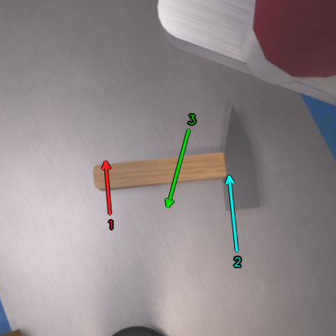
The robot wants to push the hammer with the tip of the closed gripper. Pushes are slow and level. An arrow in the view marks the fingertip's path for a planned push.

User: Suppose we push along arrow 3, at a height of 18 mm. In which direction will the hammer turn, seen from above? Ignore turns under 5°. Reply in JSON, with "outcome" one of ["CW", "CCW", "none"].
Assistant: {"outcome": "CCW"}
